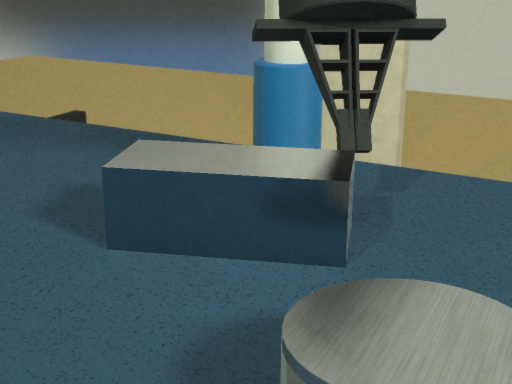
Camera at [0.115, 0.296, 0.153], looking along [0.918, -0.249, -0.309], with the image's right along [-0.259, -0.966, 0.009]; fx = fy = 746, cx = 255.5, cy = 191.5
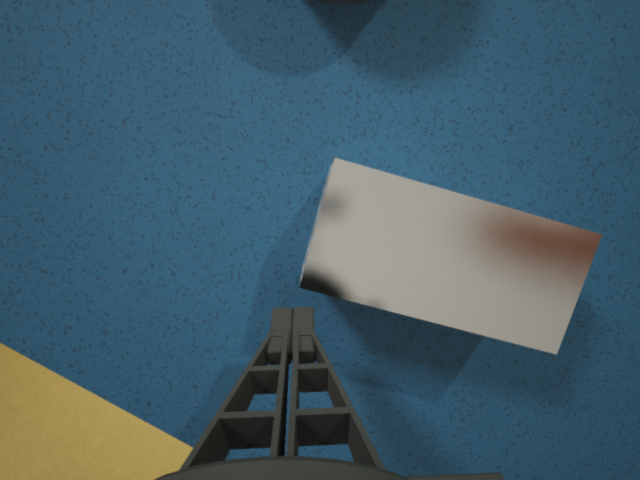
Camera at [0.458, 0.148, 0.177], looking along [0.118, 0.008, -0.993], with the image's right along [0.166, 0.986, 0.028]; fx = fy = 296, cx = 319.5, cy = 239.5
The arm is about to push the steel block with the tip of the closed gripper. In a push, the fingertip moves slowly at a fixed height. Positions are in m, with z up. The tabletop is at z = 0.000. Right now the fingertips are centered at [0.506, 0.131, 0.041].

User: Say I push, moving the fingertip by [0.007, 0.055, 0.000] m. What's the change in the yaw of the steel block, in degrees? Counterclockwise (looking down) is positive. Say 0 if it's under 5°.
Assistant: 0

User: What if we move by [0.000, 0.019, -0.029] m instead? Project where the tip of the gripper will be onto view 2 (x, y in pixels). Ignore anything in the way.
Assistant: [329, 289]
